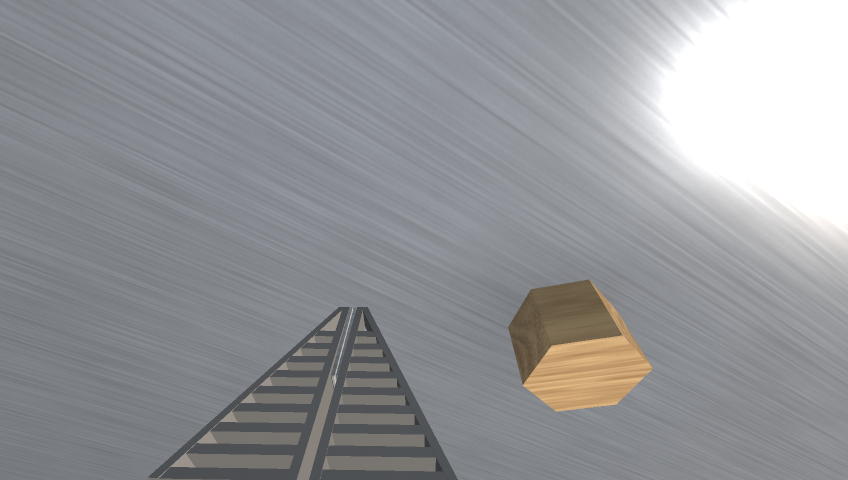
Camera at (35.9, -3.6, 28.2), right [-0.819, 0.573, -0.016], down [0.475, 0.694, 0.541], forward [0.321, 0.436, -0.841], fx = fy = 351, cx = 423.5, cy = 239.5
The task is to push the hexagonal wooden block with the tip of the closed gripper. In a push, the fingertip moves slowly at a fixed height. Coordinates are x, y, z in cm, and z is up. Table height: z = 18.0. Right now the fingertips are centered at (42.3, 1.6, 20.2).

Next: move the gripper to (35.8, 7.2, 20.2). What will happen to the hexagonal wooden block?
It slides, and turns clockwise by about 50° (seen from above).

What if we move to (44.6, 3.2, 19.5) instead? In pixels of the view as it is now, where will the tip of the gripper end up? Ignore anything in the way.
(339, 352)

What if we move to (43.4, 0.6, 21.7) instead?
(292, 347)
